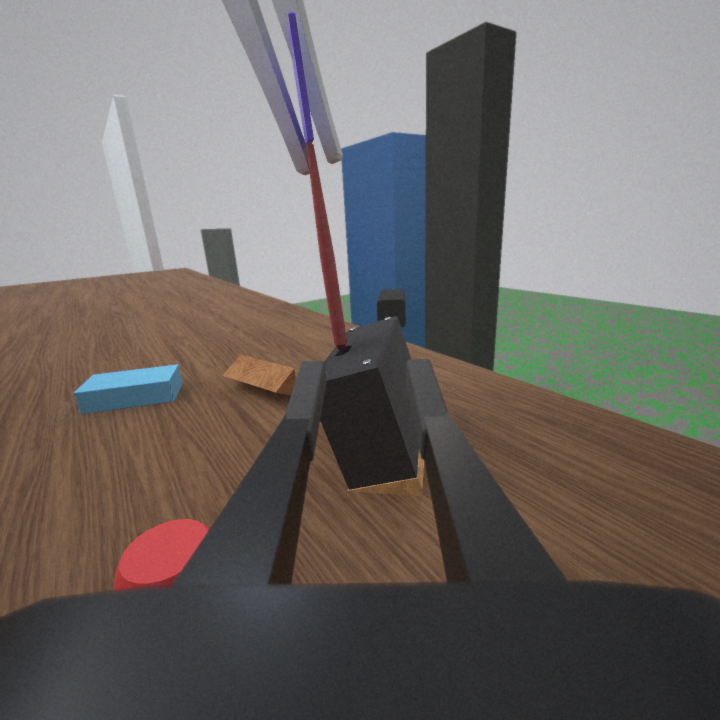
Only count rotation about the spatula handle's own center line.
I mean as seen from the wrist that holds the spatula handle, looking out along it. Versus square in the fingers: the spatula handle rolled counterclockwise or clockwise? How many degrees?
17° counterclockwise
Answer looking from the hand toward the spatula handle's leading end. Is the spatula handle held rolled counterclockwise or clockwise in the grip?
Counterclockwise
